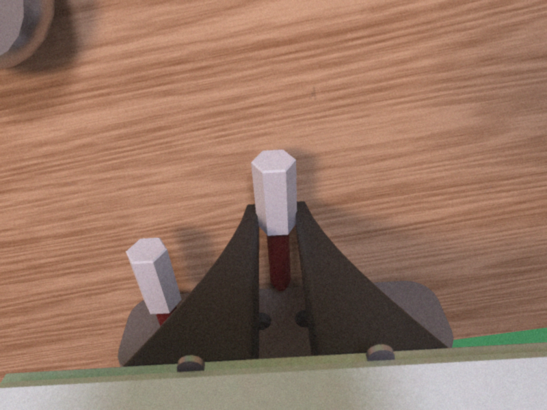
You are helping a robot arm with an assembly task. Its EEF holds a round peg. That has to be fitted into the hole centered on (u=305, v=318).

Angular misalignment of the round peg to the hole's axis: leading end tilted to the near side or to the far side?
far side
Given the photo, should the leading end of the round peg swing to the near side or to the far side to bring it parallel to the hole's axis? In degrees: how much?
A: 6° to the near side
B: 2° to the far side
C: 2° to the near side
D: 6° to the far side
C
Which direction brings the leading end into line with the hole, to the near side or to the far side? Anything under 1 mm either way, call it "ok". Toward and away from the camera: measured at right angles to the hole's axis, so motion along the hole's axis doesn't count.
near side
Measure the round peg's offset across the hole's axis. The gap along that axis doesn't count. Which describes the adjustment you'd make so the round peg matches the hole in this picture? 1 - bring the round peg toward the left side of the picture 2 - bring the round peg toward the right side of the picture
2
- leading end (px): [280, 287]
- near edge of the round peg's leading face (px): [281, 291]
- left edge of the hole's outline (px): [294, 318]
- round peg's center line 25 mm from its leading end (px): [278, 240]
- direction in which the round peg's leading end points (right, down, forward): [0.05, 0.76, 0.64]
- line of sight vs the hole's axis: 37°
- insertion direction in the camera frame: [0.05, 0.79, 0.61]
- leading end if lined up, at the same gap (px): [305, 305]
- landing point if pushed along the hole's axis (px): [281, 300]
